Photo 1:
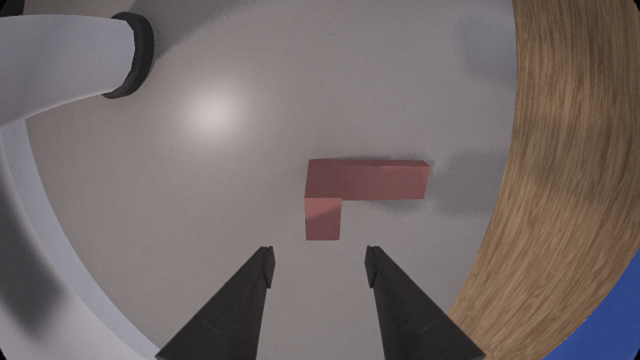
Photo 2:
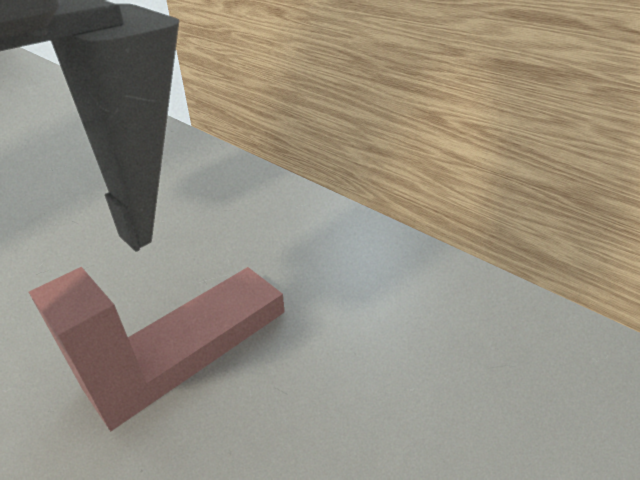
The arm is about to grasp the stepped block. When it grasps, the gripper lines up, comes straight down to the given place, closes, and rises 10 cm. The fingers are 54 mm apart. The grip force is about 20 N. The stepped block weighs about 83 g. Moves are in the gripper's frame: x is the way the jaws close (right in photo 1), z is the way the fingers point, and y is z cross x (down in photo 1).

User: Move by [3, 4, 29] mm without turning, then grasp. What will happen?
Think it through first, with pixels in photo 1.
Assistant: Open fingertips: [285, 229] and [361, 229]
Their height above the table: 59 mm
Way in: clear.
The fingers overlap it by 9 mm from their tips.
Width at the pads: 22 mm
Once gripped, the pads press on it head-on.
Weight: about 83 g
Center of mass: [351, 187], 28 mm horizontally from the middle of where it's gripped
The pads can hold that.
Answer: It's held firmly, and lifts cleanly.

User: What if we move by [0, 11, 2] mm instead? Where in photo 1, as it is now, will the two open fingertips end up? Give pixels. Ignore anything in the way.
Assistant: [277, 263] and [362, 263]

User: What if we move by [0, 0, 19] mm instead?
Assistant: [279, 234] and [360, 234]

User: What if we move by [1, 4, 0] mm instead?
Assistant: [277, 258] and [366, 258]

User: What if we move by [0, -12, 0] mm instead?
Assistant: [271, 239] and [367, 239]

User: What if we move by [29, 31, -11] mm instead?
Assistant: [323, 301] and [404, 295]

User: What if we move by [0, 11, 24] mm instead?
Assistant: [281, 242] and [358, 242]

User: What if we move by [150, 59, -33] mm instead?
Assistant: [476, 320] and [518, 303]

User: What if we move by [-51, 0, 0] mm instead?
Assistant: [199, 248] and [279, 254]
